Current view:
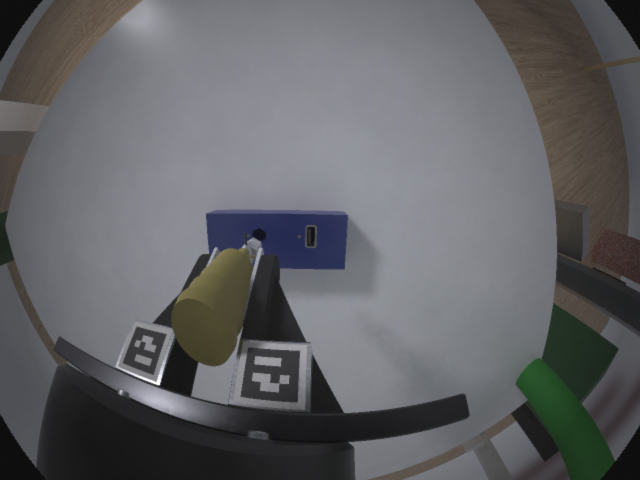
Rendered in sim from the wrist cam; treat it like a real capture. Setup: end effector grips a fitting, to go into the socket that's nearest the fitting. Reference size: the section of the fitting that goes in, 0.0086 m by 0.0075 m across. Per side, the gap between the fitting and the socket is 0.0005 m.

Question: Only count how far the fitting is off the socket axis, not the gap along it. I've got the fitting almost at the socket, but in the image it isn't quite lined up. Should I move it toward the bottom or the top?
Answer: bottom
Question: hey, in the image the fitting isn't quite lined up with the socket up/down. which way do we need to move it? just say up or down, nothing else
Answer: down
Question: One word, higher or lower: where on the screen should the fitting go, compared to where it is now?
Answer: lower
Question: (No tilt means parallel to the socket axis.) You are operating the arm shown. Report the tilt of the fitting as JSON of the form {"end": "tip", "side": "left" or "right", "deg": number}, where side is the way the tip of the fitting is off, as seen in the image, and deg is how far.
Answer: {"end": "tip", "side": "left", "deg": 4}
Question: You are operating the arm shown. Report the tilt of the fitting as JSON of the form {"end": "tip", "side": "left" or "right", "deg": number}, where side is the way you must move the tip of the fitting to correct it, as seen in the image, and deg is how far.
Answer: {"end": "tip", "side": "right", "deg": 4}
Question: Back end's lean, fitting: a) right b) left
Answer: a
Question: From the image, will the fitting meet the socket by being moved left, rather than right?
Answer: Yes
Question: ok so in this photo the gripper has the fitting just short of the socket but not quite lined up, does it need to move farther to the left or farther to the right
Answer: farther to the left
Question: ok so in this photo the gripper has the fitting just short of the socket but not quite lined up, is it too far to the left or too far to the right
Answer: too far to the right
